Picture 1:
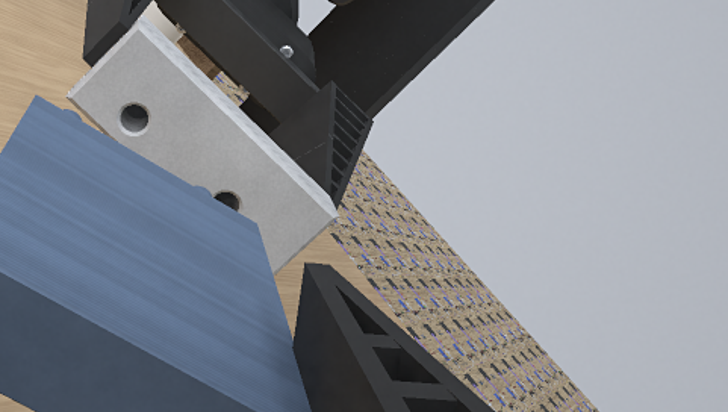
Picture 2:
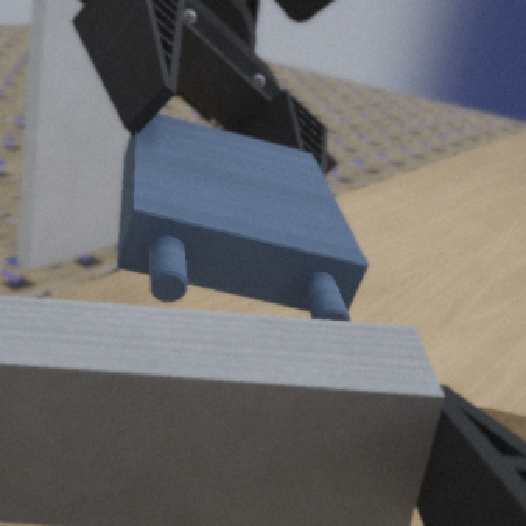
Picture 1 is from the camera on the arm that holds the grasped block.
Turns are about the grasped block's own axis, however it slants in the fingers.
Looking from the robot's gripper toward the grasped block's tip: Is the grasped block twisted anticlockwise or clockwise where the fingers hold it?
Clockwise
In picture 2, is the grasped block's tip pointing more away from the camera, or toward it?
Toward
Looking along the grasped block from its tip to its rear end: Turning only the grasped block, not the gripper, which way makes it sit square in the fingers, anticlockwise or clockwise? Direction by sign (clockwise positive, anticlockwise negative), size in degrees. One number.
27
